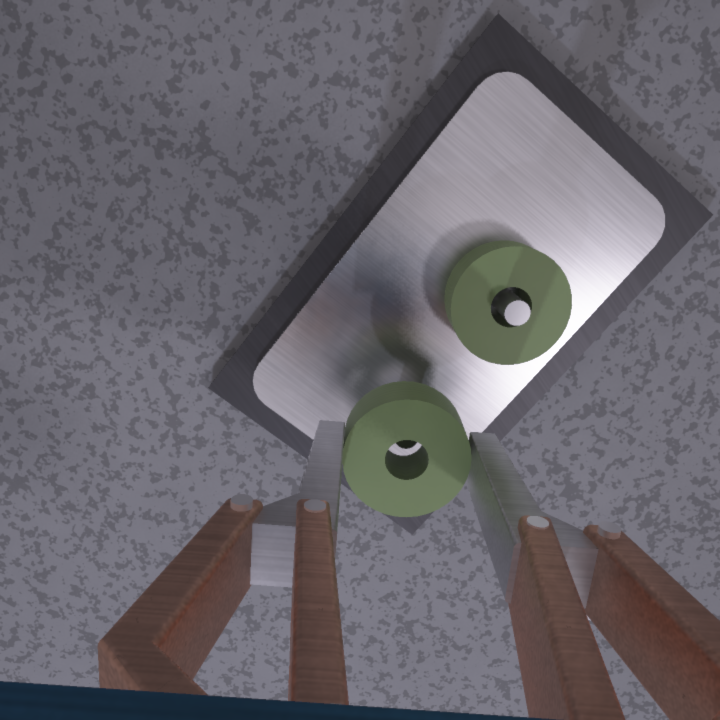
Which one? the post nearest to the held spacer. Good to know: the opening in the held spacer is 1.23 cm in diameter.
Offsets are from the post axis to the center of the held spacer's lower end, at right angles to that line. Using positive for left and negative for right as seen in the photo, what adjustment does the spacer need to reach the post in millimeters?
-1 mm
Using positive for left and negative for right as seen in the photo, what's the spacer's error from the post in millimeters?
+1 mm
